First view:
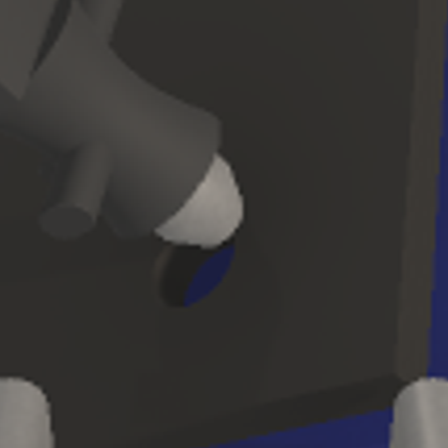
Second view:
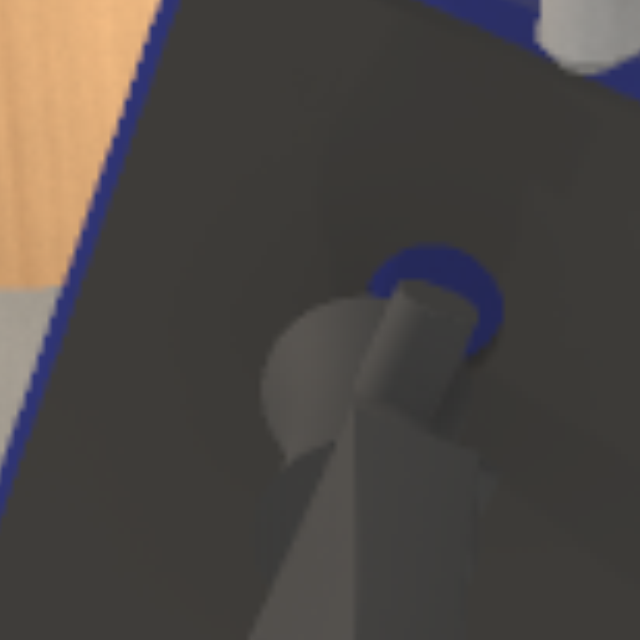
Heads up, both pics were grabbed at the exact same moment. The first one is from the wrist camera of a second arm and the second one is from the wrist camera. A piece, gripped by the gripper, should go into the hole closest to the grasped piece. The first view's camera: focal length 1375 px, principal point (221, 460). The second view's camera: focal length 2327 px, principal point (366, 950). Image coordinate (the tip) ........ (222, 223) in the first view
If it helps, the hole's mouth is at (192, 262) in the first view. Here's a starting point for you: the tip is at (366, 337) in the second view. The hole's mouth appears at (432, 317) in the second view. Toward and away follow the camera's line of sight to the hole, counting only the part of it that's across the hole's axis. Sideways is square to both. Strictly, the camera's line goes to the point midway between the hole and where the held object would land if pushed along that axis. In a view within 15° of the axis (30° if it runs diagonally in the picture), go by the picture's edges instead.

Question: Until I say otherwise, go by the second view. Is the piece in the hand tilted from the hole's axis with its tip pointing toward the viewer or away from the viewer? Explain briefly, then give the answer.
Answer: If it were straight, the piece would be seen about 19° from end-on
It's seen about 28° from end-on
Its back end leans 28 - 19 = 9° away from the viewer, so its tip points toward the viewer
Final answer: toward
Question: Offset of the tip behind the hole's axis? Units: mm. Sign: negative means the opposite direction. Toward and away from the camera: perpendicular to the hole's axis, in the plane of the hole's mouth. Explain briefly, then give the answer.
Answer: The second view: tip at (366, 337), hole at (432, 317)
The first view: tip at (222, 223), hole at (192, 262)
Let g be the gap along the axis, d the offset away from the second view's camera, and s the offset to the right in the second view
s ≈ -4.2 mm
In the second view it looks 2.4 mm out along the axis: 0.31 g + 0.95 d + 0.04 s = 2.4
In the first view it looks 0.1 mm out along the axis: 0.78 g + 0.5 d + 0.39 s = 0.1
Solving: g = 0.6 mm, d = 2.5 mm
Final answer: +2.5
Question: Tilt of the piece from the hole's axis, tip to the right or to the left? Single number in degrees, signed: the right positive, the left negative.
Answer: -7
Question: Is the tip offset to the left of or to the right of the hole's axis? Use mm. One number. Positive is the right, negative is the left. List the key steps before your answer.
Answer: Tip at (366, 337), hole at (432, 317)
Gap along the axis ≈ 0.7 mm
Pushed straight in, it lands at (367, 334)
Its miss has a component of 58.7 px to the left
Scale that way ≈ 13.81 px/mm
Offset = 58.7 / 13.81 = 4.3 mm
Final answer: -4.3
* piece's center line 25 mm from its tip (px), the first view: (31, 64)
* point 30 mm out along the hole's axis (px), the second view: (398, 469)
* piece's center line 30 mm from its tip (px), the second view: (366, 567)
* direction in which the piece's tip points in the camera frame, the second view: [0.00, -0.68, 0.74]
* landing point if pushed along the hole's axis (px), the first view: (226, 226)
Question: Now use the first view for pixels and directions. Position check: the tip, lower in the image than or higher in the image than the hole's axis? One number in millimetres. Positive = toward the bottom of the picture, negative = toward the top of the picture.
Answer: -4.9
